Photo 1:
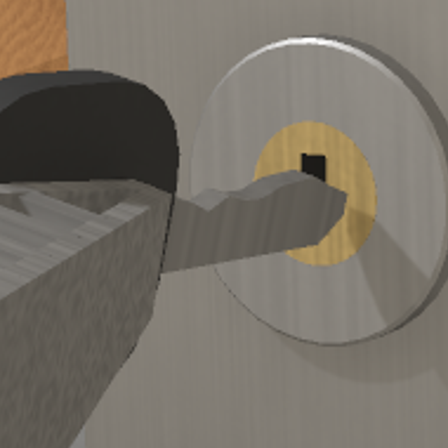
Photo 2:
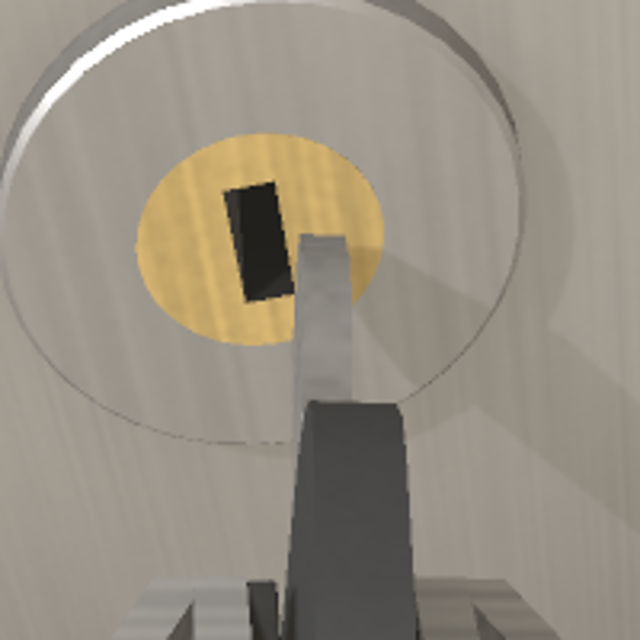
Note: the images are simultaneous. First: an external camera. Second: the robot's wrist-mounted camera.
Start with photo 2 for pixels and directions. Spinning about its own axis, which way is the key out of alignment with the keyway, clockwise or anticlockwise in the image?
It's out clockwise.
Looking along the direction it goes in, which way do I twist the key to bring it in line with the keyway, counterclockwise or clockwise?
Twist it 13° counterclockwise.
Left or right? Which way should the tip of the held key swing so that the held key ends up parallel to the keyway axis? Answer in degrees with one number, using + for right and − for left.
-3
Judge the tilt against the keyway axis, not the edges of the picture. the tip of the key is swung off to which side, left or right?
right
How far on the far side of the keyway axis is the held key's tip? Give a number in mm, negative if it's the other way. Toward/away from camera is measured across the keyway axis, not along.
-0.1
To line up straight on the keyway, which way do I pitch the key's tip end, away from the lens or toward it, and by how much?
Toward the lens, 4°
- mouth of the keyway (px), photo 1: (314, 193)
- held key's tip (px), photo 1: (334, 200)
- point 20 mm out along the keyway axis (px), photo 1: (177, 235)
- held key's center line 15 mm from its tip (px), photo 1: (226, 217)
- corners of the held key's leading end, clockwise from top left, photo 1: (326, 185), (347, 193), (343, 215), (321, 207)
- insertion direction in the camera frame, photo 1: [0.50, -0.12, 0.86]
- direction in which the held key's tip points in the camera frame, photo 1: [0.54, -0.05, 0.84]
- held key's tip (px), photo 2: (320, 252)
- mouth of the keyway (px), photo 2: (259, 243)
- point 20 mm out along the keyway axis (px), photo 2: (280, 510)
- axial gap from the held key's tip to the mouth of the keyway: 1.5 mm
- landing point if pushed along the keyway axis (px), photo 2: (318, 234)
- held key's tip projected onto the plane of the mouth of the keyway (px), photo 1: (344, 197)
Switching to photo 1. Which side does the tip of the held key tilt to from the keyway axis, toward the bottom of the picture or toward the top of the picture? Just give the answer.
down
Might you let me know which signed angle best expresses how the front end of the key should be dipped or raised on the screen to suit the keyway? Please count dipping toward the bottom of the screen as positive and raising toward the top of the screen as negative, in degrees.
-5°
